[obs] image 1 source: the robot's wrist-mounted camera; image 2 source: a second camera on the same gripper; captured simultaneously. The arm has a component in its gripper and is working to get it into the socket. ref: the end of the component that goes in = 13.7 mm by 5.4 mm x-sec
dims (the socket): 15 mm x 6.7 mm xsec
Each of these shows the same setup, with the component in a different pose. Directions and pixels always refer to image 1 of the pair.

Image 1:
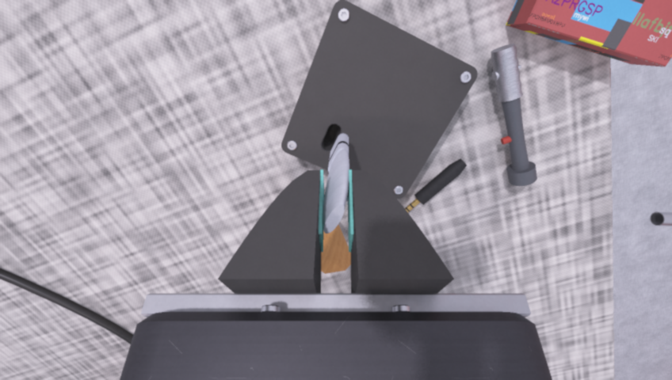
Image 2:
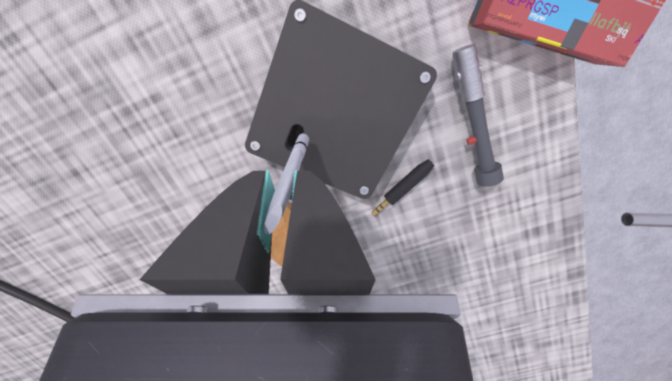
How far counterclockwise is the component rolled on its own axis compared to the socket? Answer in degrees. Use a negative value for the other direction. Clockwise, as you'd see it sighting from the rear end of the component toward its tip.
-2

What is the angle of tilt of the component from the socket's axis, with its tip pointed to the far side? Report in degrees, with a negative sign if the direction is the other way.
-4

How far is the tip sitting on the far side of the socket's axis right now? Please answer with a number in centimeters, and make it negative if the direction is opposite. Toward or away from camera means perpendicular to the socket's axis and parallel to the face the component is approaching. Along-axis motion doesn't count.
0.1

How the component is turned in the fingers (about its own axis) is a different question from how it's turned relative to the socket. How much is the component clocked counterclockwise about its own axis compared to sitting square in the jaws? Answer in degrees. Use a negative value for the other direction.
-26

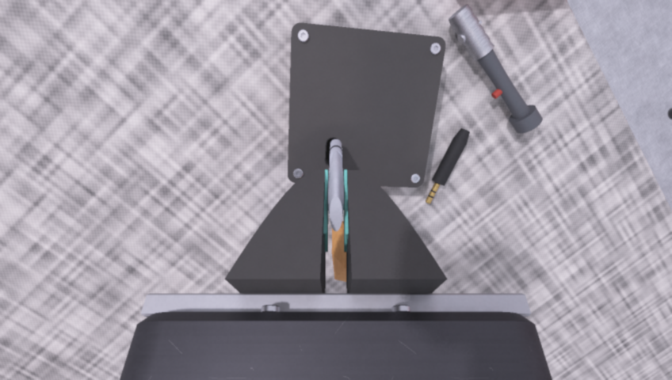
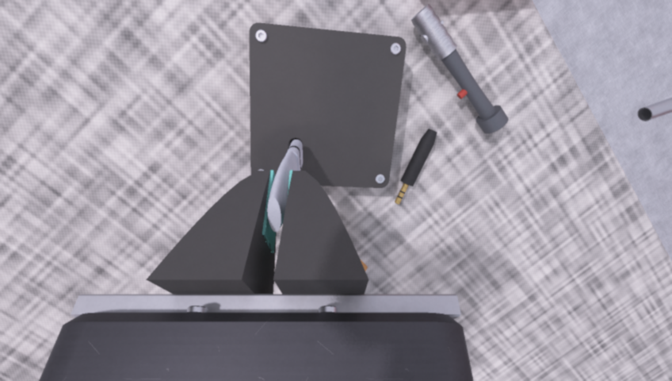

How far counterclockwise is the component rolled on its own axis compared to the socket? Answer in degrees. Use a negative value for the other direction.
5

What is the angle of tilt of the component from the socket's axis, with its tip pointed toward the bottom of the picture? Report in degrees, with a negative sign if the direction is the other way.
-7

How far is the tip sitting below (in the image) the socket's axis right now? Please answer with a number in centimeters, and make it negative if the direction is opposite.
-0.1

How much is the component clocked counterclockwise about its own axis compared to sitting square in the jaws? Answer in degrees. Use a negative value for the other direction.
0

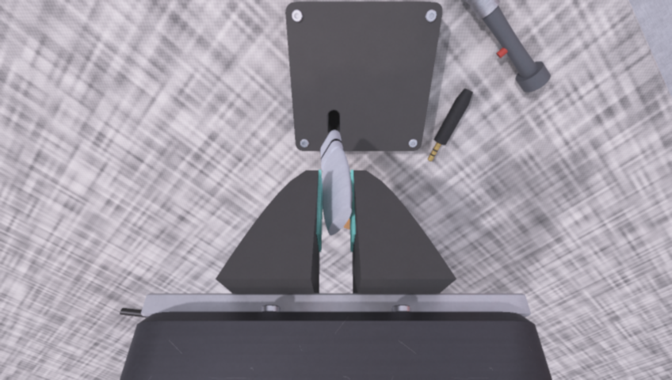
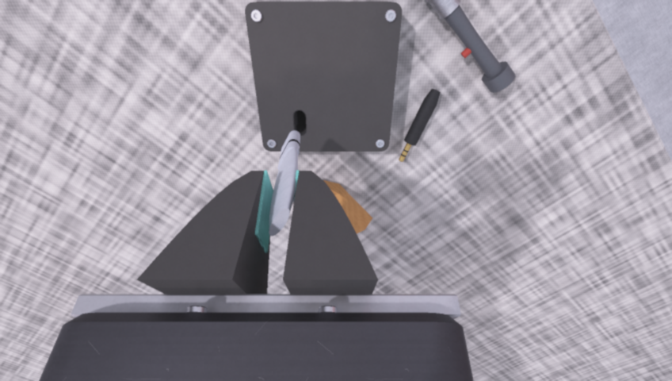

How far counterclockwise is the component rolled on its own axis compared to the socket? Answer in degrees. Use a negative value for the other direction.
-30

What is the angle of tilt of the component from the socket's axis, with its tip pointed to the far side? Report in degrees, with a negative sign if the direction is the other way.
0

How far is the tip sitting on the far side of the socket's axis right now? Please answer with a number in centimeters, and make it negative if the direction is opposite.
-0.1

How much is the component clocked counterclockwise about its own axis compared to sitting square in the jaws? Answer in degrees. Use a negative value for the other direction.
-30

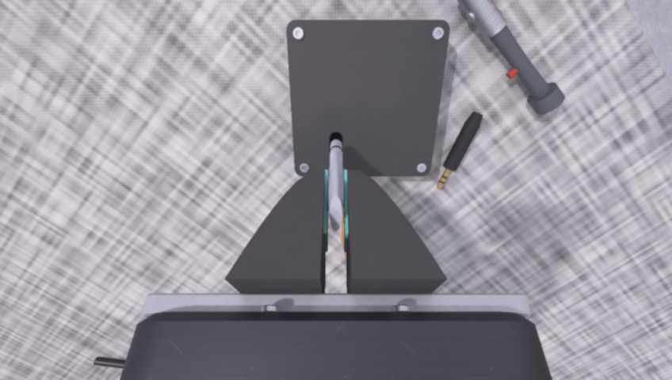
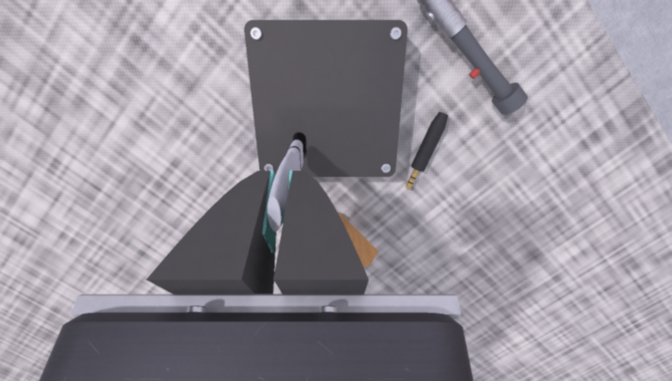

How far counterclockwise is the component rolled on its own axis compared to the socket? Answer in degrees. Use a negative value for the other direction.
0

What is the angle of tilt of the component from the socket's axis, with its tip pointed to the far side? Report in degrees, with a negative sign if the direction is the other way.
0

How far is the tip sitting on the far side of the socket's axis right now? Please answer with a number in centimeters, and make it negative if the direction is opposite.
0.0

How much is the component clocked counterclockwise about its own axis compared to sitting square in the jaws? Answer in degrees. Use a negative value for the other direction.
0
